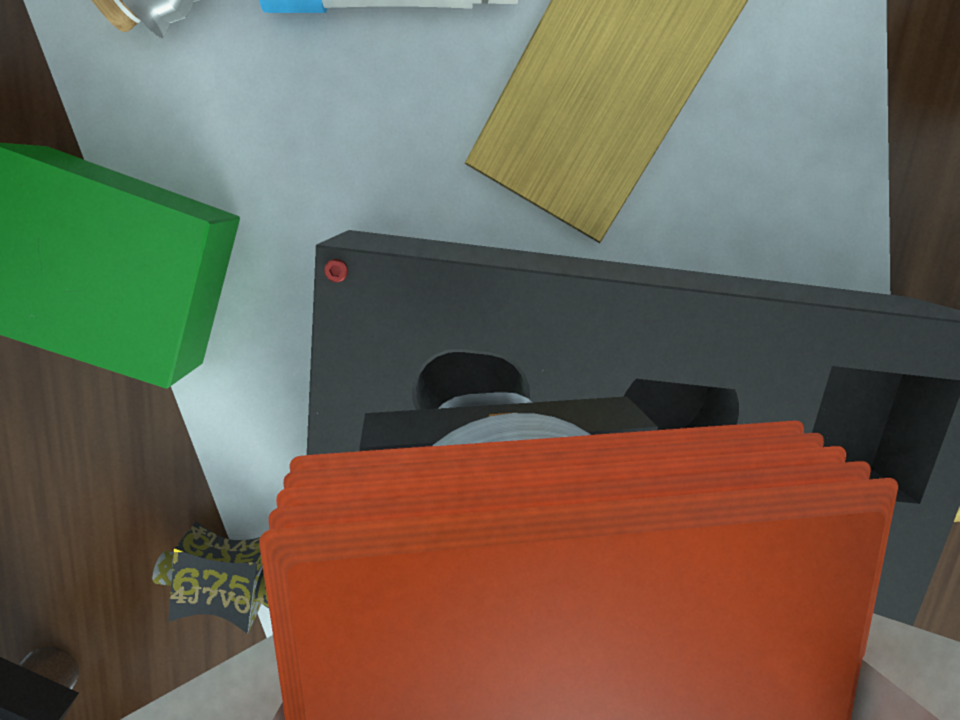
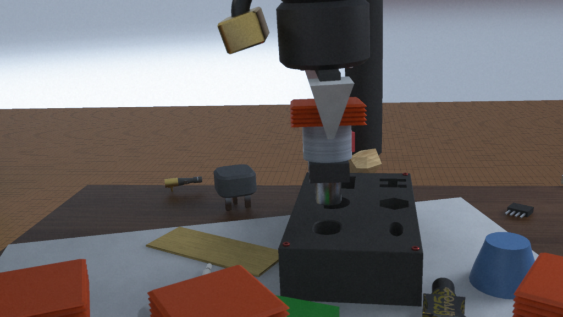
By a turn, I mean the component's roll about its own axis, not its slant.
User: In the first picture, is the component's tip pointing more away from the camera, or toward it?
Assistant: Away
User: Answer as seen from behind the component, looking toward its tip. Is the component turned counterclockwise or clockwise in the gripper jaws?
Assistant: Clockwise
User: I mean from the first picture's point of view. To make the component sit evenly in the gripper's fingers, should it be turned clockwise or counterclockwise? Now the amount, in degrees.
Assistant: Counterclockwise, 1.7°
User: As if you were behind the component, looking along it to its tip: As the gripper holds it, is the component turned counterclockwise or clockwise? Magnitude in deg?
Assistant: Clockwise, 1.7°
